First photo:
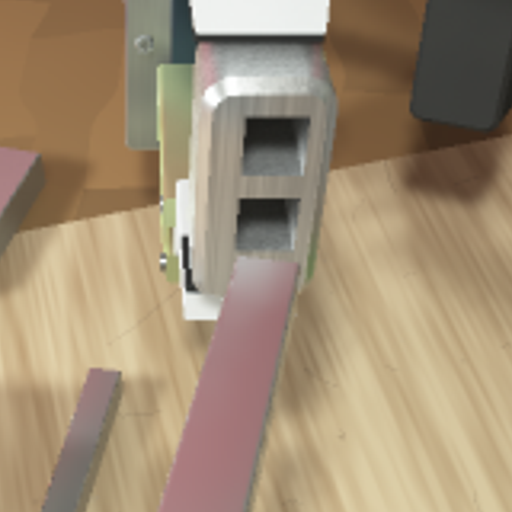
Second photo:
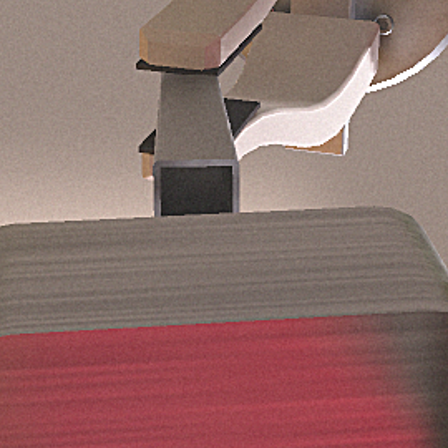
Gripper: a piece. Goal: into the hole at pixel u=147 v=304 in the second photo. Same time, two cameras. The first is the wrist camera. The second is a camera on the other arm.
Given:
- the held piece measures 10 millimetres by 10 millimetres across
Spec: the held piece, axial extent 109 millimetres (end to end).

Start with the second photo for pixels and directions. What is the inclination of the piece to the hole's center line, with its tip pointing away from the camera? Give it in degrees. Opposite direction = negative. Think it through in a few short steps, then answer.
Tip at (196, 202)
50 mm back along its center line: (191, 134)
If it were straight, that would be at (159, 61)
The difference has a component of 74.4 px farther from the camera
At about 6.3 px/mm, that's 74.4 / 6.3 = 11.8 mm
Its rear end leans asin(11.8 / 50) = 14° that way, so its tip points closer to the camera
Answer: -14

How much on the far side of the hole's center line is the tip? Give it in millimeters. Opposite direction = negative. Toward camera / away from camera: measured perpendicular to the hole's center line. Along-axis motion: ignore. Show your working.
The second photo: tip at (196, 202), hole at (147, 304)
The first photo: tip at (265, 288), hole at (266, 225)
Let g be the gap along the axis, d the offset away from the second photo's camera, and s the offset to the right in the second photo
s ≈ 7.3 mm
In the second photo it looks 10.8 mm out along the axis: 0.49 g - 0.87 d + 0.05 s = 10.8
In the first photo it looks -1.7 mm across the axis (right is positive): -0.92 d + 0.39 s = -1.7
Solving: g = 30.1 mm, d = 4.9 mm
Answer: 4.9

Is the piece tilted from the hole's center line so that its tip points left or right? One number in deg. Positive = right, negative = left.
-3
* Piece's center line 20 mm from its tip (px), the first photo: (247, 358)
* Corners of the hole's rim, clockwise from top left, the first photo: (238, 198), (300, 198), (293, 250), (234, 250)
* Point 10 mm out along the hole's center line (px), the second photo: (139, 257)
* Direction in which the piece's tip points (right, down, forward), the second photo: [0.02, 0.27, -0.96]
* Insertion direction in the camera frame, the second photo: [0.11, 0.48, -0.87]
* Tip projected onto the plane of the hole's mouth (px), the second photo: (231, 332)
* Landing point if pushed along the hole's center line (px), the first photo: (250, 185)
